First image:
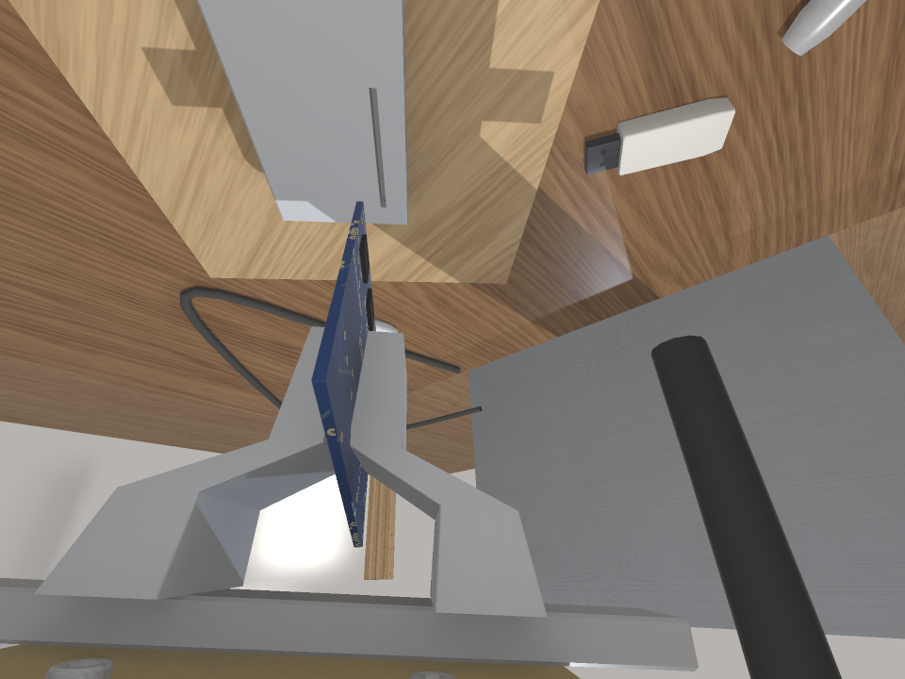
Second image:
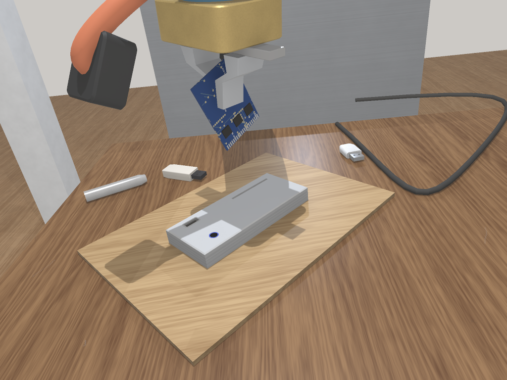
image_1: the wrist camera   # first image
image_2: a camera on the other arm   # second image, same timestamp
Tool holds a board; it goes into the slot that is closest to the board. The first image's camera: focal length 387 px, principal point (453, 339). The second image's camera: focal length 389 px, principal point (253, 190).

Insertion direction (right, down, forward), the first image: [-0.04, -0.87, 0.49]
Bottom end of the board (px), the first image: (368, 281)
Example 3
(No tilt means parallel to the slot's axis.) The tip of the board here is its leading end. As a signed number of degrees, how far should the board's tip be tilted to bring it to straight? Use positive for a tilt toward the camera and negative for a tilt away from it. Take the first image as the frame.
+22°
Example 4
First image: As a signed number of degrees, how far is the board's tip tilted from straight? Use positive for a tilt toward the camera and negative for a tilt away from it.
-22°
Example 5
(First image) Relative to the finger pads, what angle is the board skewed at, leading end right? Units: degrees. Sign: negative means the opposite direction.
-7
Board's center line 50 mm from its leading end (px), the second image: (216, 83)
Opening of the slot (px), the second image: (250, 188)
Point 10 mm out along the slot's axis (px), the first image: (377, 175)
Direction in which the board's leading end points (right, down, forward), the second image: [0.38, 0.66, 0.65]
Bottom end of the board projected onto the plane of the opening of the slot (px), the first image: (378, 156)
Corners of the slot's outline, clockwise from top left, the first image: (368, 87), (376, 88), (386, 207), (380, 207)
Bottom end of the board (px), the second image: (243, 133)
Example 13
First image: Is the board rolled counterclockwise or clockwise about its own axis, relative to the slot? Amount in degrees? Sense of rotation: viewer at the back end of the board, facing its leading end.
Counterclockwise, 1°
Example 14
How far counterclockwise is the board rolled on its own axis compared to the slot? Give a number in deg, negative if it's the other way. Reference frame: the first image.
1
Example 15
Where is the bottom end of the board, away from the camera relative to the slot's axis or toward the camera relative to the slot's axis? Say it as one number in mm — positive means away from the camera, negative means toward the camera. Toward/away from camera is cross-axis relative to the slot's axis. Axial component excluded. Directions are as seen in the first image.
0.0
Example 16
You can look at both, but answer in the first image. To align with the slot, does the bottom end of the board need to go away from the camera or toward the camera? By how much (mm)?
0.0 mm
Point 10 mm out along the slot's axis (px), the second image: (248, 178)
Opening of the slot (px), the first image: (378, 156)
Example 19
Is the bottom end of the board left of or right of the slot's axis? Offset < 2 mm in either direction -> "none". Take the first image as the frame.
none
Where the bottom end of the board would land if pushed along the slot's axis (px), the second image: (250, 188)
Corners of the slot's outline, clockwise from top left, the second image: (231, 198), (266, 178), (267, 179), (233, 199)
